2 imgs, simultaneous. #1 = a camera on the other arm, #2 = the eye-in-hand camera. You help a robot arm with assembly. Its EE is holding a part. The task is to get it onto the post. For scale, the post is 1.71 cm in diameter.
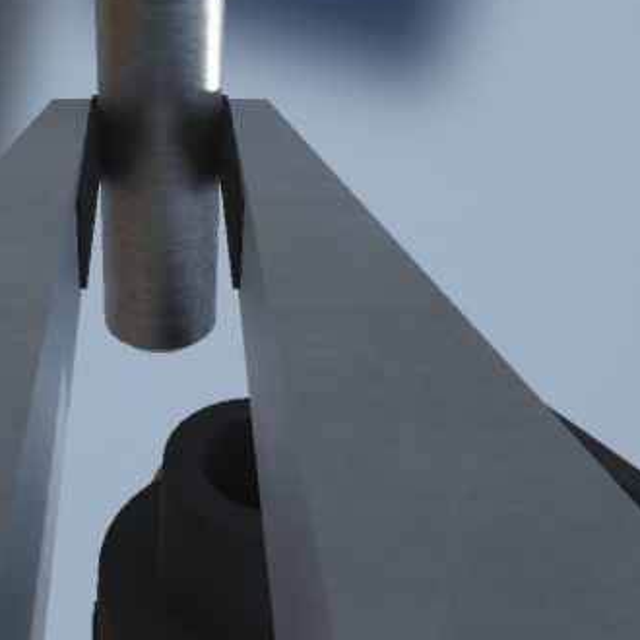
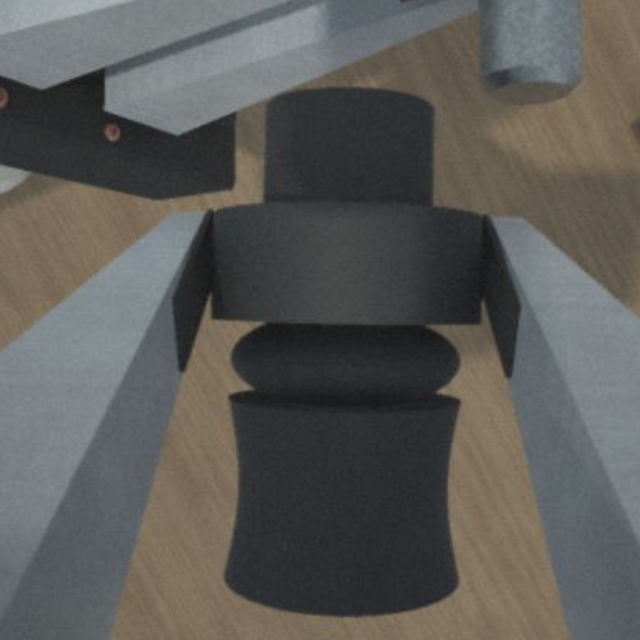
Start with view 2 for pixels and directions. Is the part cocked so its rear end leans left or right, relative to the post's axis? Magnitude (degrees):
left, 1°

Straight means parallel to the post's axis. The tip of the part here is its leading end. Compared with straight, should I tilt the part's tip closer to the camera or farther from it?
Farther from the camera.

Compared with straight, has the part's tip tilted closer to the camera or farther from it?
Closer to the camera.

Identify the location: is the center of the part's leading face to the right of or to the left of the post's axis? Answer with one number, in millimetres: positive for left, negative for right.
30.1
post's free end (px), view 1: (160, 327)
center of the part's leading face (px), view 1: (270, 462)
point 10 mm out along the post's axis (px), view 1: (160, 379)
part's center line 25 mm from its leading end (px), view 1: (255, 605)
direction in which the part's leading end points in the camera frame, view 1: [0.04, -0.92, -0.39]
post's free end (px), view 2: (530, 93)
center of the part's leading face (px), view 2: (349, 108)
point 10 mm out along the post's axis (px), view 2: (532, 152)
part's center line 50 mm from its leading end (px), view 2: (344, 408)
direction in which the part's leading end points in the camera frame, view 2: [0.02, -1.00, 0.05]
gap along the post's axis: 2.4 mm
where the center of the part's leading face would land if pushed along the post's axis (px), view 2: (349, 94)
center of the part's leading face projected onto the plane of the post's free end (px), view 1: (271, 448)
